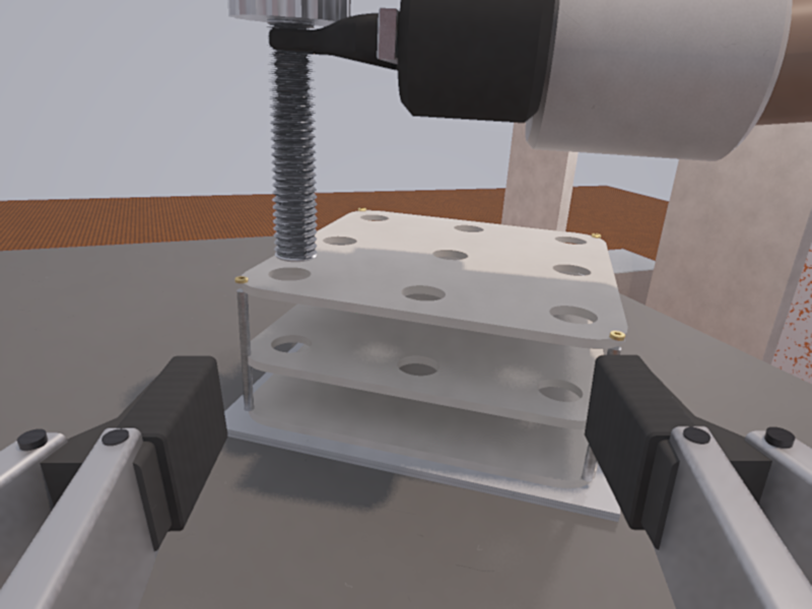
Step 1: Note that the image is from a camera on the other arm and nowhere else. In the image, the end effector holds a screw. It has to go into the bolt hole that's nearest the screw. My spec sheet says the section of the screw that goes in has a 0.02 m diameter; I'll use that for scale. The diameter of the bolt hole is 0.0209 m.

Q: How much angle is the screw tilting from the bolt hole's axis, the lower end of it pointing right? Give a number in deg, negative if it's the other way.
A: 0
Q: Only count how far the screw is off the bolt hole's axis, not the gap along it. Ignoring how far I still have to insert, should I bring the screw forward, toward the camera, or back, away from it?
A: I should bring it back.
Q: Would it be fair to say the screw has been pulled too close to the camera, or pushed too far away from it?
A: pulled
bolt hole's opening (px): (289, 273)
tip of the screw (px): (296, 256)
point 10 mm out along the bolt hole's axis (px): (289, 254)
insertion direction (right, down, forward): [-0.05, 0.93, 0.37]
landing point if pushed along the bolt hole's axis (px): (296, 280)
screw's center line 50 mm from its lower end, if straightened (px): (293, 146)
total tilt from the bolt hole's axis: 1 degree
